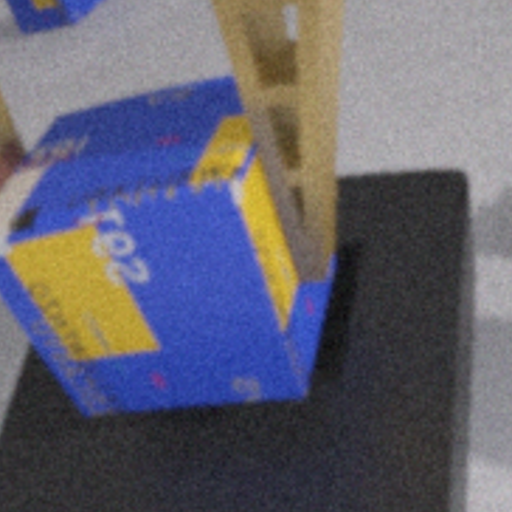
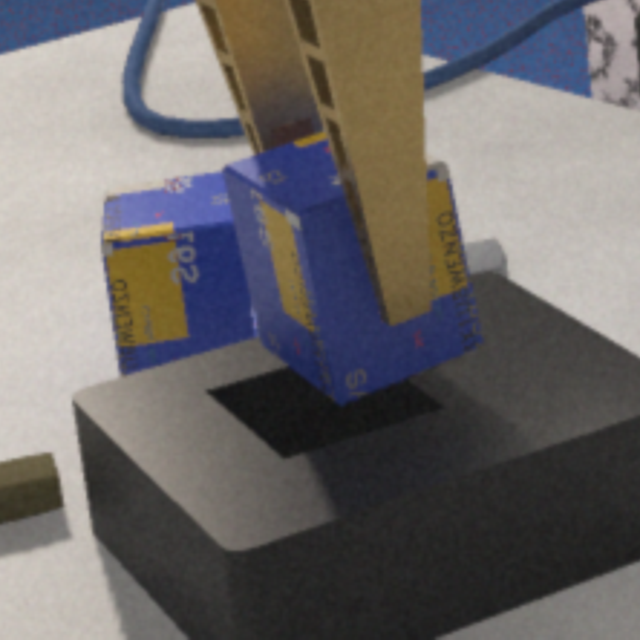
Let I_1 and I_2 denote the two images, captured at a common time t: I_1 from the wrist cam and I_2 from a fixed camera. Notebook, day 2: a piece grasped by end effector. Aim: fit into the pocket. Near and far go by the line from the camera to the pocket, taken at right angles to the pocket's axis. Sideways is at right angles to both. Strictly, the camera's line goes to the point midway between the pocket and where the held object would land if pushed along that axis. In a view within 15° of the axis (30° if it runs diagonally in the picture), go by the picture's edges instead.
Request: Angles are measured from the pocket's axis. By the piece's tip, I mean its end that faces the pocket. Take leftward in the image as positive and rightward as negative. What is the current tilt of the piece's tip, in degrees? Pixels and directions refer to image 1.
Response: 3°
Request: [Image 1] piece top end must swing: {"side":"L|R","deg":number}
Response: {"side":"L","deg":3}
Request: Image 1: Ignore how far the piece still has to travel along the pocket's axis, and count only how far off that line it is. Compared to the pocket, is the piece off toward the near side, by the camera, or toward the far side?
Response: Toward the near side, 10 mm.
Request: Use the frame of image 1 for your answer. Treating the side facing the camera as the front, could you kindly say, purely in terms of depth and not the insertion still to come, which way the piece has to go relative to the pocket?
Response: Toward the back
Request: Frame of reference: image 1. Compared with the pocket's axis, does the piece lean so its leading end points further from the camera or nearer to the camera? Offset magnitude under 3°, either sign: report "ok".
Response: Nearer
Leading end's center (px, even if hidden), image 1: (211, 336)
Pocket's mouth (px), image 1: (244, 315)
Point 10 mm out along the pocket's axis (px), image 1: (228, 283)
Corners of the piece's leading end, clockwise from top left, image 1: (141, 290), (330, 268), (301, 396), (93, 413)
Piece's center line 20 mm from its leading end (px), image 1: (176, 259)
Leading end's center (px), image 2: (371, 349)
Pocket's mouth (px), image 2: (323, 399)
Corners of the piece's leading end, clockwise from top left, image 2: (268, 348), (398, 298), (478, 350), (342, 405)
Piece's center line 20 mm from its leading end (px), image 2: (354, 267)
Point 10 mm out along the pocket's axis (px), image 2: (317, 357)
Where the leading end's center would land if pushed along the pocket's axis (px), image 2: (376, 385)
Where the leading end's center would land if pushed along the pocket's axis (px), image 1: (226, 362)
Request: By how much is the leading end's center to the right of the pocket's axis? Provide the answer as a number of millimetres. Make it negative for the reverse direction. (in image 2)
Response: +12
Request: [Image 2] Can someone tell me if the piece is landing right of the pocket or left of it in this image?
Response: It's landing right of it.
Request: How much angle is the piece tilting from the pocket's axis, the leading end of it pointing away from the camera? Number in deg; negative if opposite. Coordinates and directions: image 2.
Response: +1
